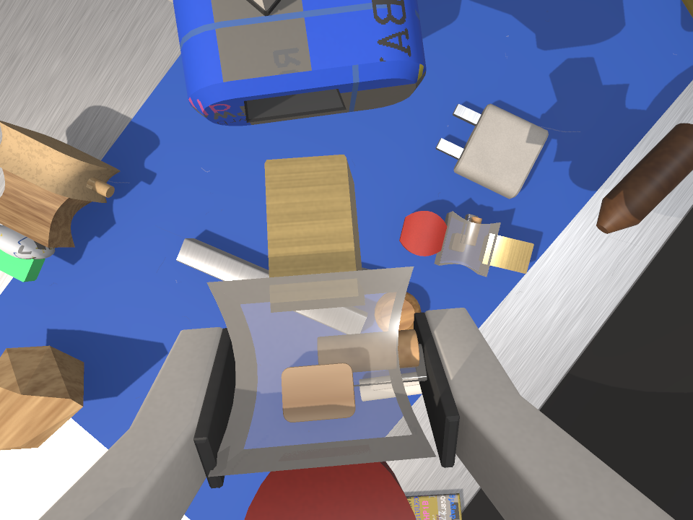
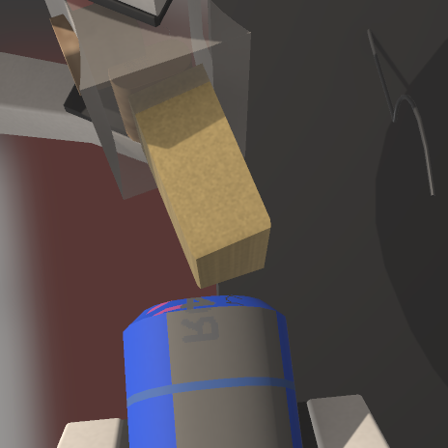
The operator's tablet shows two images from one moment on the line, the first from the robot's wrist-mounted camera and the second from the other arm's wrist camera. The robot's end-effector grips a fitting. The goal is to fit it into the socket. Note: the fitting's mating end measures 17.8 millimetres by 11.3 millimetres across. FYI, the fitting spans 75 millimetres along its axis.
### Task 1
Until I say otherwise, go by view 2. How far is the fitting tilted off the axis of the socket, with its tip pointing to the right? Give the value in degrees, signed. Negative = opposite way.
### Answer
+16.0
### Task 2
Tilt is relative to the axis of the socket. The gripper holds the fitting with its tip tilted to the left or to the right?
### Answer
The tip is tilted to the right.
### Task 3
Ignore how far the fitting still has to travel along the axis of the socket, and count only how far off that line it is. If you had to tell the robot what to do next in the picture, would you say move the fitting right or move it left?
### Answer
I'd say move it left.
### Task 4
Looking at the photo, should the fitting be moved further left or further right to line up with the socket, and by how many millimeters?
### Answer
Further left, 4.7 mm
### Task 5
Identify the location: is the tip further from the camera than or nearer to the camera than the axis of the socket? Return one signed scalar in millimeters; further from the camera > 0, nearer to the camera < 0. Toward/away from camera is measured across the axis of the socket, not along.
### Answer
+0.7
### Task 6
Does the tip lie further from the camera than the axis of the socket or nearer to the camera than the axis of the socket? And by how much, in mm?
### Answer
0.7 mm further
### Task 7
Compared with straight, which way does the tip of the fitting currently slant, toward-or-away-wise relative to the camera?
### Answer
Away from the camera
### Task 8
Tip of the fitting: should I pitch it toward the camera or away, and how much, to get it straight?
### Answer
Toward, 3.9°
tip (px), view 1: (307, 170)
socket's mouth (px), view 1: (294, 106)
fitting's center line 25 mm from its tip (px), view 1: (316, 300)
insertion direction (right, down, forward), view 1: [-0.14, -0.99, -0.04]
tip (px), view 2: (232, 262)
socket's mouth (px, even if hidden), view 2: (207, 334)
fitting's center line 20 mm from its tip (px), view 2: (183, 144)
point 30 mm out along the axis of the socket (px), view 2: (189, 146)
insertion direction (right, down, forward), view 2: [0.11, 0.96, -0.25]
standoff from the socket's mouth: 10.7 mm
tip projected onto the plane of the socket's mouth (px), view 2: (240, 332)
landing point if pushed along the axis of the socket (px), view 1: (299, 113)
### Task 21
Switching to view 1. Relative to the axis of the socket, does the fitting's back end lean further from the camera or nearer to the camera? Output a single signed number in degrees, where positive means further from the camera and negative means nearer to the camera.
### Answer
-16.0
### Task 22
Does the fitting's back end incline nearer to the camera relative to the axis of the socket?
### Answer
yes
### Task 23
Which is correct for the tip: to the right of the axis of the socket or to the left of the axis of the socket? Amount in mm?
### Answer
0.8 mm right
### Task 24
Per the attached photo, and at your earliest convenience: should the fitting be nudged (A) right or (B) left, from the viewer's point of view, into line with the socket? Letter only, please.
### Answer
B
